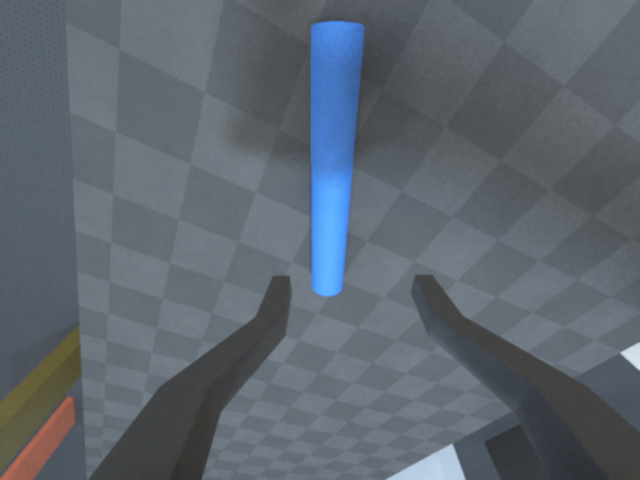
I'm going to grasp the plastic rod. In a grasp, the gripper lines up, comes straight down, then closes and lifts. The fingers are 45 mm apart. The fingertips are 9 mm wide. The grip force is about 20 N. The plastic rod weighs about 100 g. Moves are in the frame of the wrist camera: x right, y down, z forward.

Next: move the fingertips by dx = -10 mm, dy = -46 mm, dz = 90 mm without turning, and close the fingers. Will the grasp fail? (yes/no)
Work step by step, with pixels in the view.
Open fingertips: (291, 200) and (353, 199)
Their height above the table: 14 mm
Way in: clear.
The fingers overlap it by 14 mm from their tips.
Width at the pads: 27 mm
Once gripped, the pads press on it head-on.
Weight: about 100 g
Center of mass: (331, 190), 7 mm horizontally from the middle of where it's gripped
The pads can hold that.
Answer: no

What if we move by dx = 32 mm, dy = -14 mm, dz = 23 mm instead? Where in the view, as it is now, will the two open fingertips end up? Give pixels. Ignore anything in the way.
(365, 245) and (462, 244)

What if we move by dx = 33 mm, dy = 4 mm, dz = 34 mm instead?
(363, 281) and (452, 280)
